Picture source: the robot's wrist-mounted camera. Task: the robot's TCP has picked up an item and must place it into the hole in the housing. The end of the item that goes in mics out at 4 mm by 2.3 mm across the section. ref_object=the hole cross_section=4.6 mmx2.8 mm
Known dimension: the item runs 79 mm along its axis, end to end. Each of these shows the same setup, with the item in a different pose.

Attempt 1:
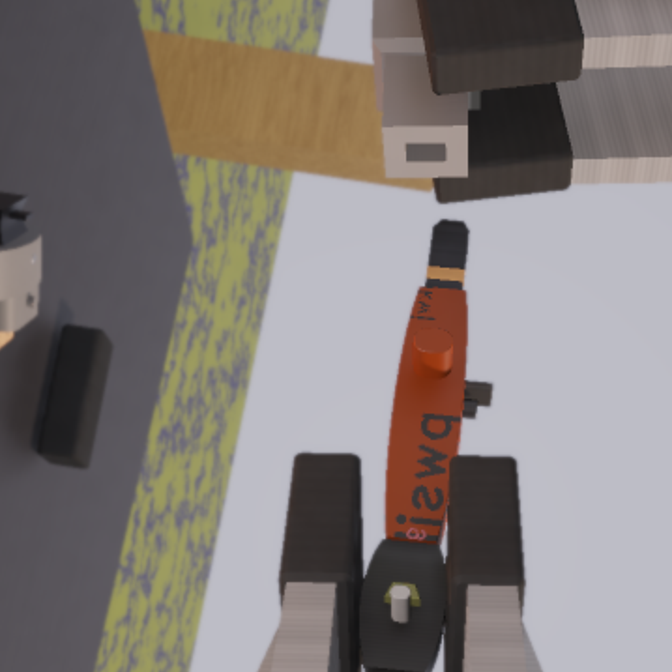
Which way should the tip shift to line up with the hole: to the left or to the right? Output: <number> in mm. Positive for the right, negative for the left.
-3
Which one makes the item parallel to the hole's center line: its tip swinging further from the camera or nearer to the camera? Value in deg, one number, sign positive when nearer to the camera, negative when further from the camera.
-4
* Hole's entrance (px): (425, 152)

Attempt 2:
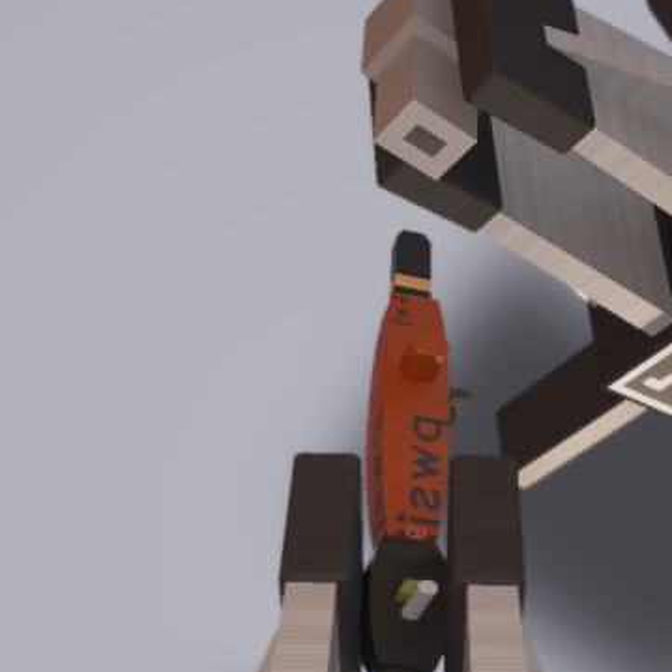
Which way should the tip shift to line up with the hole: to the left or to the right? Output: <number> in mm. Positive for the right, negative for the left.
+1
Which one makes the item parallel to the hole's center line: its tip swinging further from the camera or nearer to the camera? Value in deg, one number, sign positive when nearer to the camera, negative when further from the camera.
-4
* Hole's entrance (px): (425, 141)

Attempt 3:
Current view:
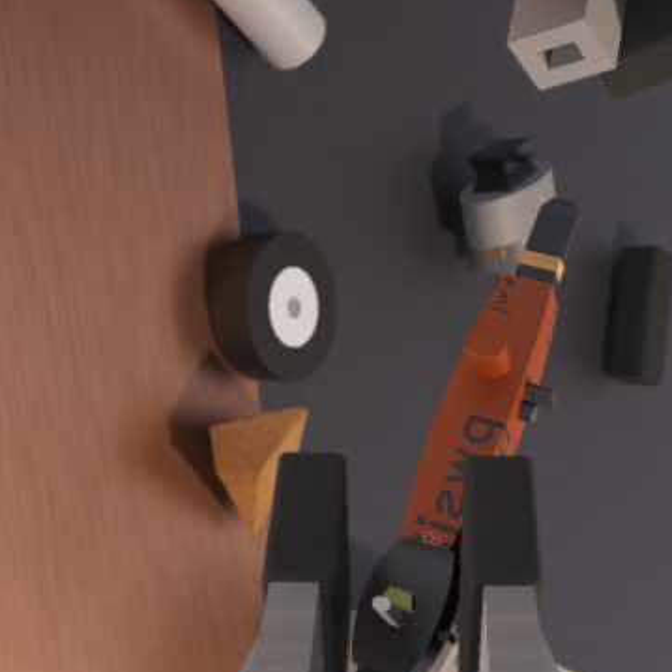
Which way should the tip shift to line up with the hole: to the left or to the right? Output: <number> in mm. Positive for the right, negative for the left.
-3
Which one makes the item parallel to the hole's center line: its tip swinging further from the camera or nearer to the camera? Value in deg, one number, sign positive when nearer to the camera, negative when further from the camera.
-8
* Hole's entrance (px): (561, 56)
